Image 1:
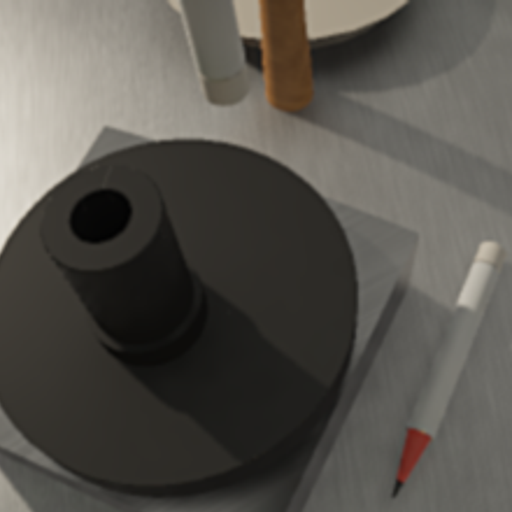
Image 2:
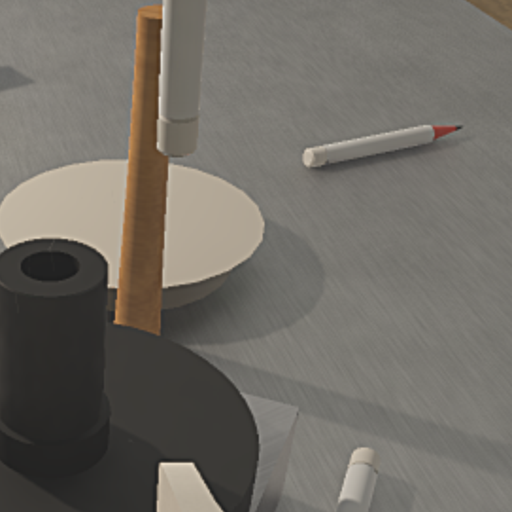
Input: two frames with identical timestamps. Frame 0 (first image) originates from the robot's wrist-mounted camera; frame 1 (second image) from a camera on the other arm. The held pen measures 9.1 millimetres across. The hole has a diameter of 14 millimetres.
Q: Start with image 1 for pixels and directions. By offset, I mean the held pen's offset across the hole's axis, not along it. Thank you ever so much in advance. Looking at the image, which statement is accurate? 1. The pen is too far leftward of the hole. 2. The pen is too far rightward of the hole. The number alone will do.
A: 2
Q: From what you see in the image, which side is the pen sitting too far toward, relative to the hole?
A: The right
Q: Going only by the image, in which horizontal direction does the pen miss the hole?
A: Rightward
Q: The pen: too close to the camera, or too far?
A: Too far
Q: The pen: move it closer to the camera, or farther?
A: Closer
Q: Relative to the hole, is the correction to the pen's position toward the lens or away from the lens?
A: Toward the lens
